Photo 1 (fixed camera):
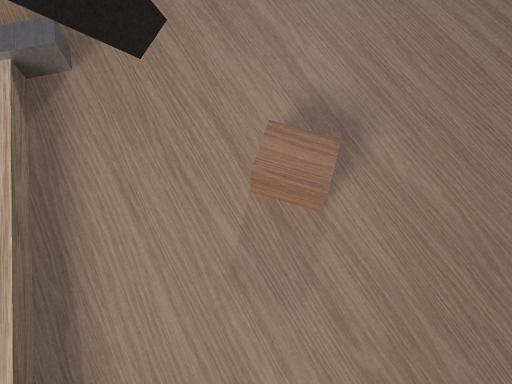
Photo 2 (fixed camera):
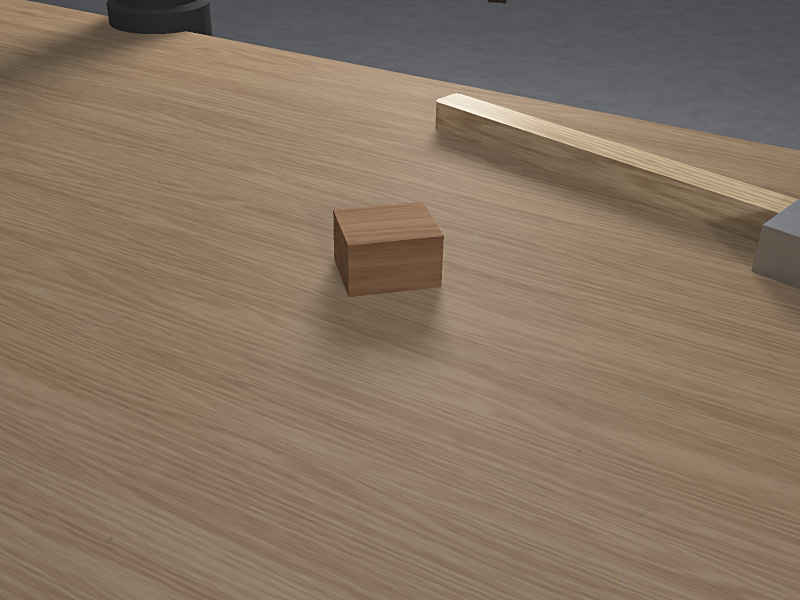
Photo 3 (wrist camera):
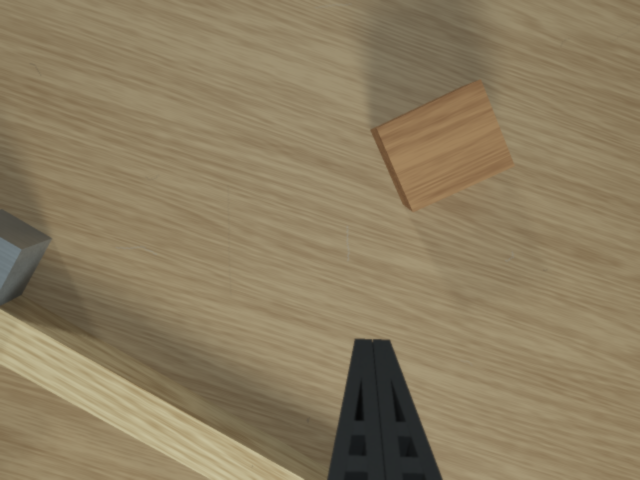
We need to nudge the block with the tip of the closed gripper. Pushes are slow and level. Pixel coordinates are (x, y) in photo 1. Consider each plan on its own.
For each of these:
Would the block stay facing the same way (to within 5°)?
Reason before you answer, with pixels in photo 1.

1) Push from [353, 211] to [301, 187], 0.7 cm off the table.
Center of mass: [294, 166]
Looking along the push, its line passes 0.7 cm left of the center of mass.
Pushing on the left turns it clockwise.
Answer: No

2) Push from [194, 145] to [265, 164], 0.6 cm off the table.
Center of mass: [294, 166]
The line of the push goes through the center of mass.
That leaves almost no lever to turn it.
Answer: Yes

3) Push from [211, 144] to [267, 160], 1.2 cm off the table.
Center of mass: [294, 166]
The line of the push goes through the center of mass.
That leaves almost no lever to turn it.
Answer: Yes
